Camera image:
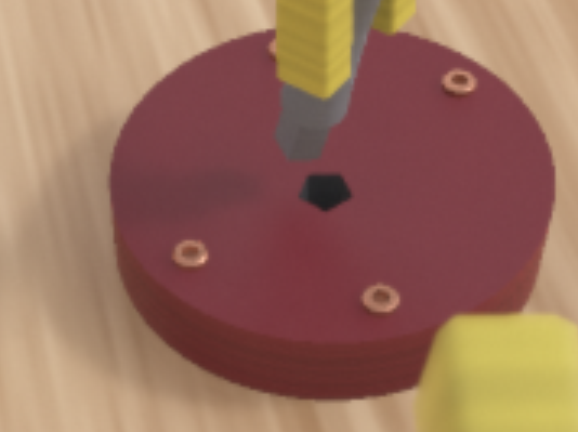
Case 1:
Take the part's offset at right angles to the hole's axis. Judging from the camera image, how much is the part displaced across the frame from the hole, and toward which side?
5.0 mm toward the left
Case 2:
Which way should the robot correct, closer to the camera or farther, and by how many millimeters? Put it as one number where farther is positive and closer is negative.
-1.2 mm
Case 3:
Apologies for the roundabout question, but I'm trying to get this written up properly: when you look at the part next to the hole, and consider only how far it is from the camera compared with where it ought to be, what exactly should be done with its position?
Move it closer to the camera
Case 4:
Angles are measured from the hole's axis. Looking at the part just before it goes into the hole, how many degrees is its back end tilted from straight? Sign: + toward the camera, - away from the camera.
+9°
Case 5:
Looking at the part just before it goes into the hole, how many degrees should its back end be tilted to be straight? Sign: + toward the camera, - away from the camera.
-9°
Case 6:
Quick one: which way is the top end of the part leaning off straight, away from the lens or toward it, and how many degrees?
Toward the lens, 9°
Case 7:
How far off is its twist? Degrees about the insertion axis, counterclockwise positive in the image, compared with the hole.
-25
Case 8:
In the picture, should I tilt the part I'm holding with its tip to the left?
No
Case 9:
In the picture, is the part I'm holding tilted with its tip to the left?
Yes
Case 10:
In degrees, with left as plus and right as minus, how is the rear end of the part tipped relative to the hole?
-10°
